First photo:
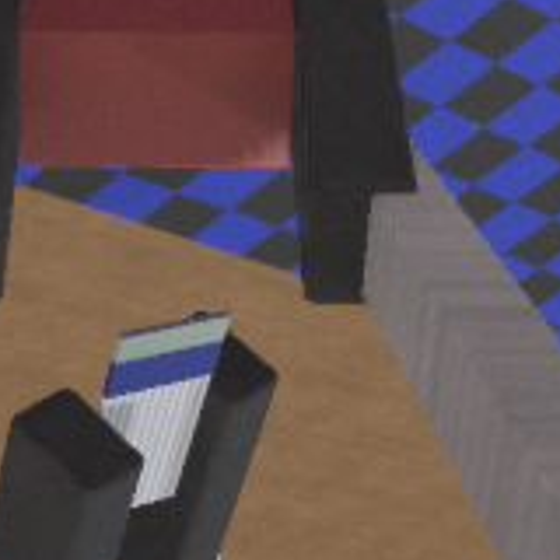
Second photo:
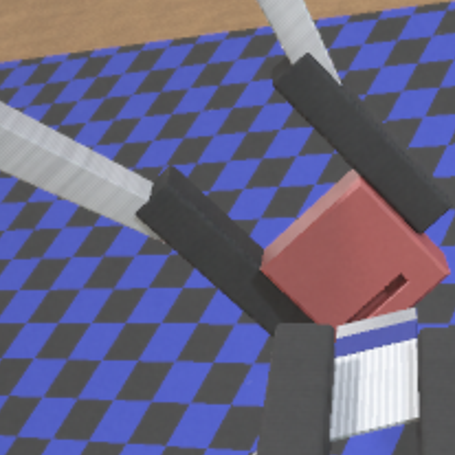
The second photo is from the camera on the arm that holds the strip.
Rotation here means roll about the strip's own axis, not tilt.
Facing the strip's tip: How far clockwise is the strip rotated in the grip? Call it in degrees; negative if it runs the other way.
18.2
